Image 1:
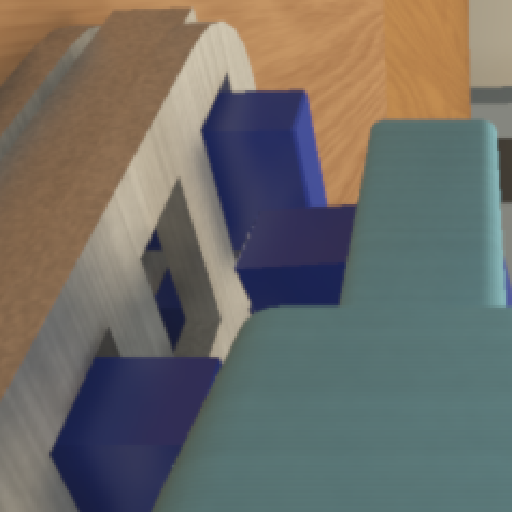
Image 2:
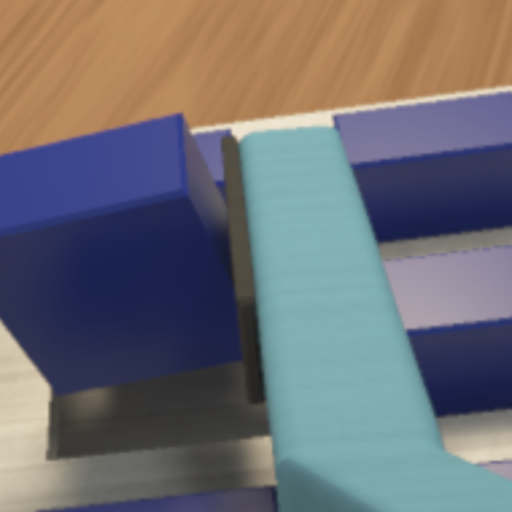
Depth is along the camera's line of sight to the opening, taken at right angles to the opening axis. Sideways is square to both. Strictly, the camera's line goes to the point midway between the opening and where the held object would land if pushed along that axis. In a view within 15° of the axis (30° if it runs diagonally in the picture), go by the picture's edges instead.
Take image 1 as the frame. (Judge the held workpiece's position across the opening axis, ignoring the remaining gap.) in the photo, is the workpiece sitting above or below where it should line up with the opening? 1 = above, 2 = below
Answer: 2
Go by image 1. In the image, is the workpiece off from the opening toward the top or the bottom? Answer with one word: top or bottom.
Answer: bottom
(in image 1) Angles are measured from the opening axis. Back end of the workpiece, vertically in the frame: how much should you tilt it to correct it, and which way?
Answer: 2°, down
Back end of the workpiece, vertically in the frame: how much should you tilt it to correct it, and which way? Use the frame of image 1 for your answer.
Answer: 2°, down
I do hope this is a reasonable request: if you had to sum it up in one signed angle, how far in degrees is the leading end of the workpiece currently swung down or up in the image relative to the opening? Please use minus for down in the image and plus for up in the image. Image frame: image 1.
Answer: -2°
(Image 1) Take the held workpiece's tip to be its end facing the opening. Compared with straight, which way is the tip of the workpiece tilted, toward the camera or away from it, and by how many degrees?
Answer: Away from the camera, 10°
